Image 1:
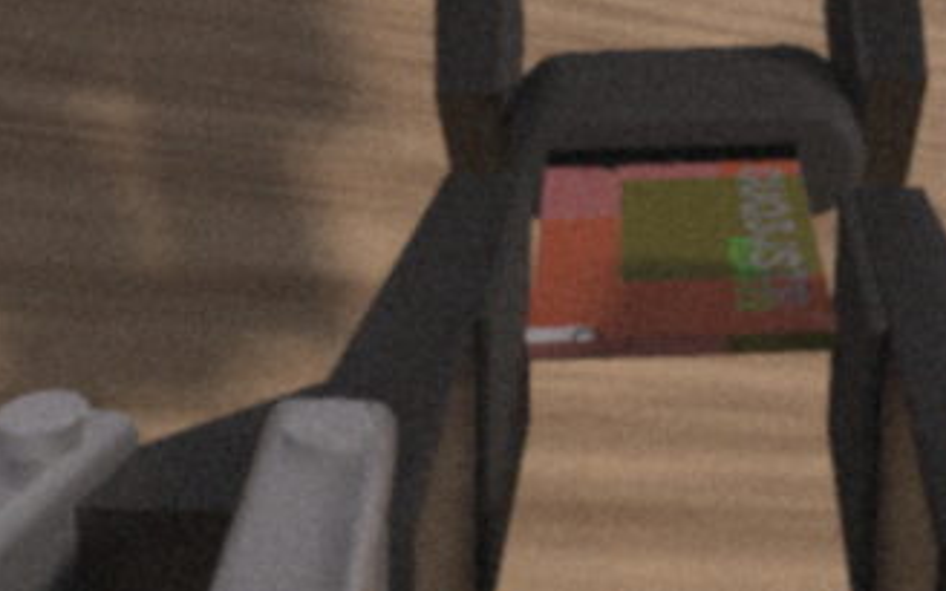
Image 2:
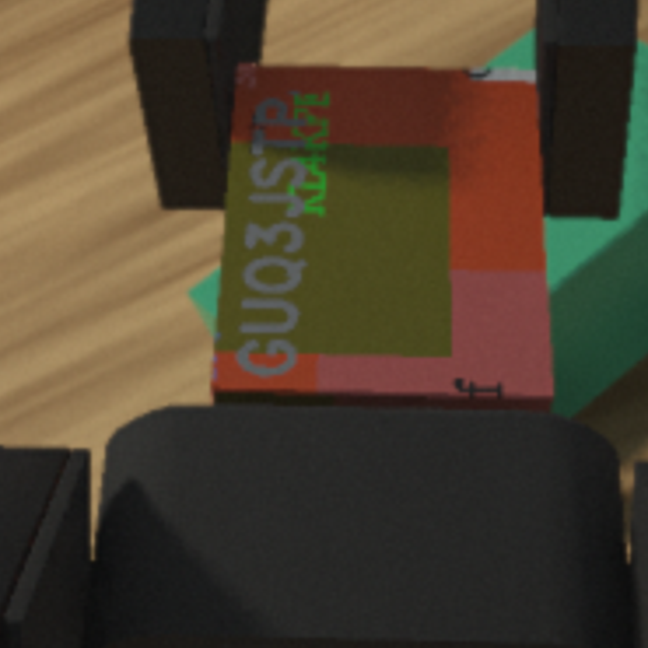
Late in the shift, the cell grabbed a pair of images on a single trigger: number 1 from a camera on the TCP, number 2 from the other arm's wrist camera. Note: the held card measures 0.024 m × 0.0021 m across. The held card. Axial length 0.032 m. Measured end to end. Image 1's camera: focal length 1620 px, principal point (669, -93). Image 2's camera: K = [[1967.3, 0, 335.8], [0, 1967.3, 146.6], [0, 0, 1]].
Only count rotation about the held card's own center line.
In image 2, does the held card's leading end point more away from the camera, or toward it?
Toward
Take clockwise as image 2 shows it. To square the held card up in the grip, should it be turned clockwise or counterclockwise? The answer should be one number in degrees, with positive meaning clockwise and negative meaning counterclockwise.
-3
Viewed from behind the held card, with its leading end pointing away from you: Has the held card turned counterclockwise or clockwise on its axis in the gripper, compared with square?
Counterclockwise
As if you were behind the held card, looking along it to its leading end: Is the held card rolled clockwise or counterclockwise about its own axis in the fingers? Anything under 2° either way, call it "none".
Counterclockwise
